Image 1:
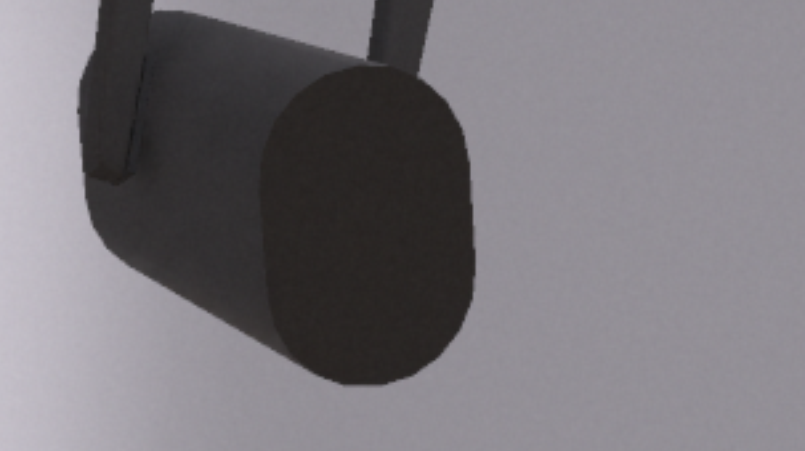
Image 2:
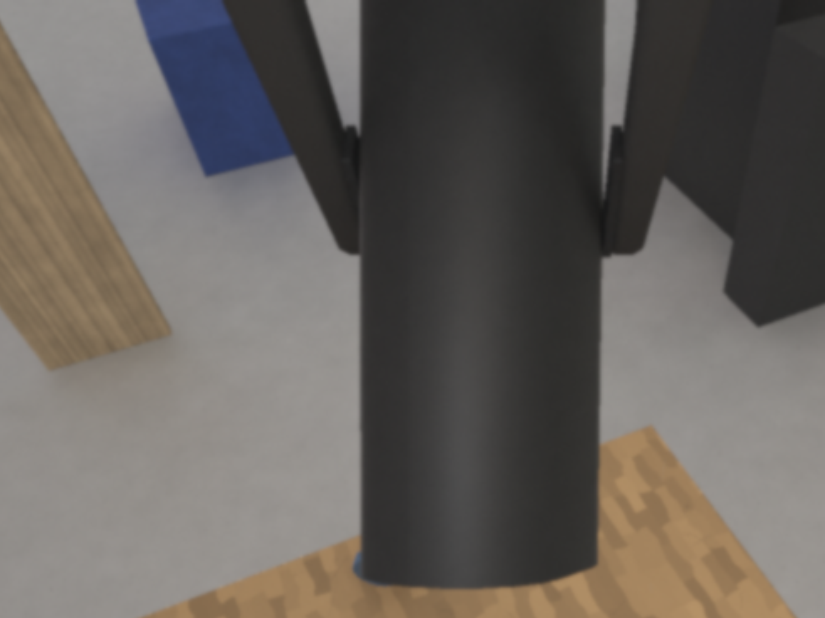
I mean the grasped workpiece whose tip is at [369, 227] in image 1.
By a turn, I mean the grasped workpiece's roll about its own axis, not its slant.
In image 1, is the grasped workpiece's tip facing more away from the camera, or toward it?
Toward
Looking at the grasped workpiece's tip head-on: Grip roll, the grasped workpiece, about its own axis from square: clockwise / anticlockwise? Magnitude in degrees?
23° anticlockwise
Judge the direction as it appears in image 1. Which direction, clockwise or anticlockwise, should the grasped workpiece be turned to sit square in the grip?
Clockwise
